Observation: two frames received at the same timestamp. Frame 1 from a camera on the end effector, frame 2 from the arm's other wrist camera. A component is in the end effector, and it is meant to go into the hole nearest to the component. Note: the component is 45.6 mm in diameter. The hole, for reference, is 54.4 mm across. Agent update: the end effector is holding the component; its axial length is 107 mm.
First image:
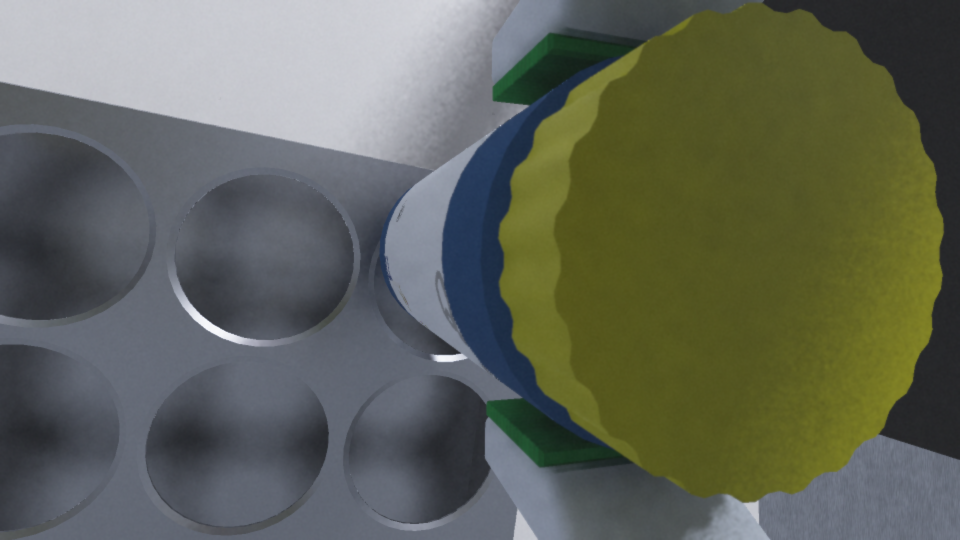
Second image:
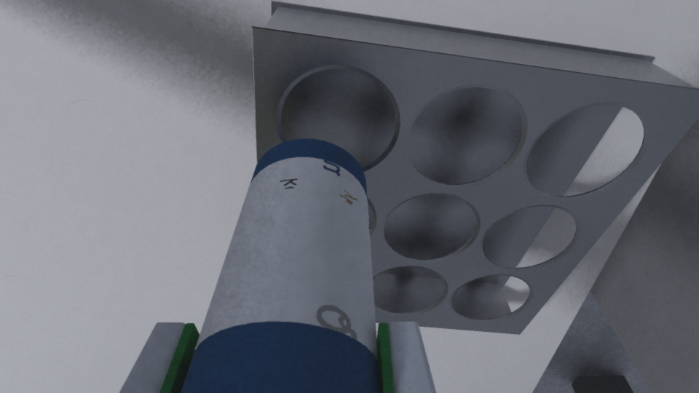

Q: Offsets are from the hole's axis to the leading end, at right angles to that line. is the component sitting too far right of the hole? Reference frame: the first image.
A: no
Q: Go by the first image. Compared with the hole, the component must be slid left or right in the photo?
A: Right
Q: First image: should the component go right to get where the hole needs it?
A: yes
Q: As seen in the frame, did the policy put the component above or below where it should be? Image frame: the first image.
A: Above
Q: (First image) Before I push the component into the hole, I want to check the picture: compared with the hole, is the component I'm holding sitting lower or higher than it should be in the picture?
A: higher
